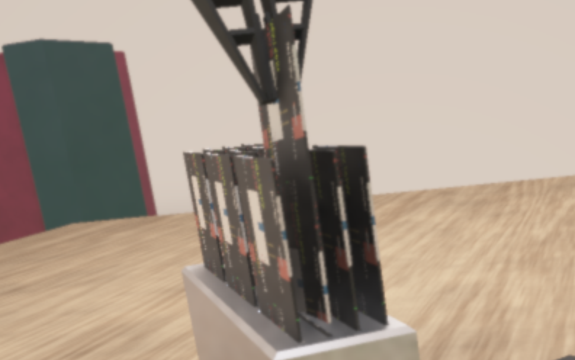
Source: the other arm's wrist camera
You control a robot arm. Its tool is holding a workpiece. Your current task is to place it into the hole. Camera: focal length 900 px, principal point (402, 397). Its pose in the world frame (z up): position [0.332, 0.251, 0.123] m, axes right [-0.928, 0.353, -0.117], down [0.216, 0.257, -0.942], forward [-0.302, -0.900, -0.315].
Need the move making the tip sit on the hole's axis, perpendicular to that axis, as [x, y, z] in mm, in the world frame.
[0.0, -1.8, 0.0]
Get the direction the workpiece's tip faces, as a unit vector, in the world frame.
[0.04, 0.08, -1.00]
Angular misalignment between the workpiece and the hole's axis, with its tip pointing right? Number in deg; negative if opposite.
-1
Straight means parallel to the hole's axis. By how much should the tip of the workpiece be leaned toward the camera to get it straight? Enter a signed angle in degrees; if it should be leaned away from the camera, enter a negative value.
-5°
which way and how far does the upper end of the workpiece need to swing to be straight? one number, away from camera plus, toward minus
-5°
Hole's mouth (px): (306, 319)
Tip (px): (306, 314)
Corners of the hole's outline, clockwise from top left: (284, 306), (288, 305), (331, 335), (327, 336)
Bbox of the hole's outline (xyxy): [284, 305, 331, 336]
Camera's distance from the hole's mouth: 28.9 cm
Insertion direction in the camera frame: [0.12, 0.94, 0.31]
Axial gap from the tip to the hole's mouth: 2.2 mm
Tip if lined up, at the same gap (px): (305, 313)
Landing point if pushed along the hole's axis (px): (307, 320)
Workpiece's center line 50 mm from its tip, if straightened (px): (281, 151)
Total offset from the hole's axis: 1.8 mm
